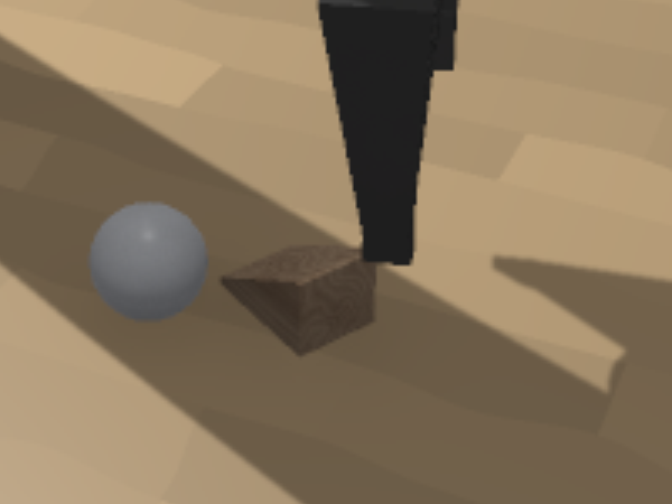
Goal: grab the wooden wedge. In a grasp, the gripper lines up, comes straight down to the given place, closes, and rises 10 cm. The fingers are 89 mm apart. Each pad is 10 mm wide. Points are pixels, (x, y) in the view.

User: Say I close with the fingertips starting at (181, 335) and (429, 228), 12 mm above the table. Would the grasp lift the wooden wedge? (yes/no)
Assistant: yes
